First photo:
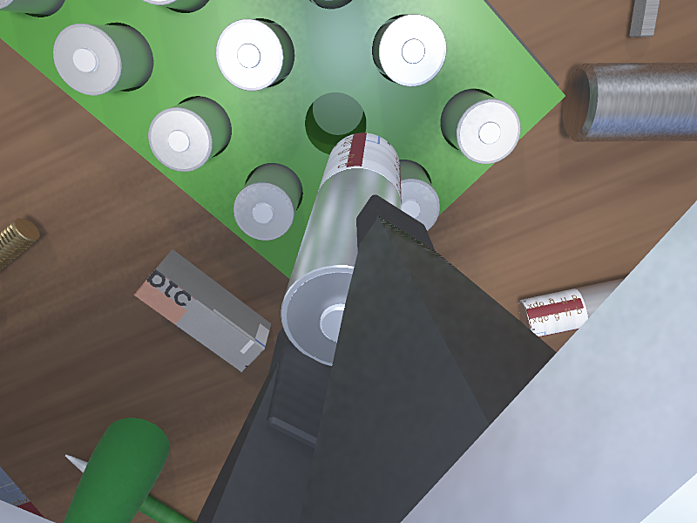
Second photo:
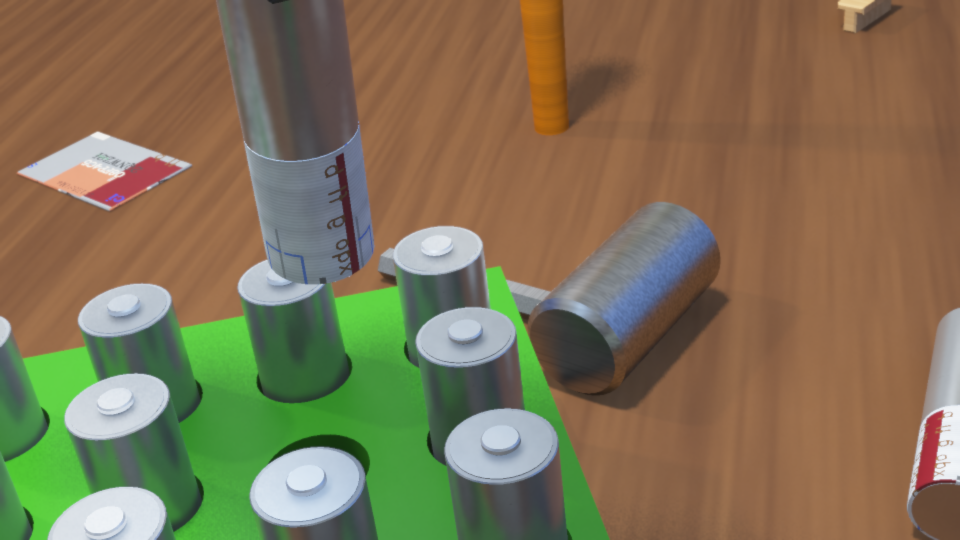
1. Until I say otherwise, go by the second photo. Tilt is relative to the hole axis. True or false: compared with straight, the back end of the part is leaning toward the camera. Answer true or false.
true
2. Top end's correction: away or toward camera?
away
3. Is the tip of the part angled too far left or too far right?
Too far left
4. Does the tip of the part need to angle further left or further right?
Further right
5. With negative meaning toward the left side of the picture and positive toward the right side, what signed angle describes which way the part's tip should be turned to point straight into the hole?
+1.5°
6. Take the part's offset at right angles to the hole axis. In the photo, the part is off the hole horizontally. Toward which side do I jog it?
The left side
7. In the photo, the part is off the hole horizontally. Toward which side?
The right side
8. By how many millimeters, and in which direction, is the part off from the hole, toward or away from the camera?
1.9 mm away from the camera
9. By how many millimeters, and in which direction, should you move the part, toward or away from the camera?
1.9 mm toward the camera
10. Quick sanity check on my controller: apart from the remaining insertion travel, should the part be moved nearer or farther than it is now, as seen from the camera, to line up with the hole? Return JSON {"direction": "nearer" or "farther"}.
{"direction": "nearer"}
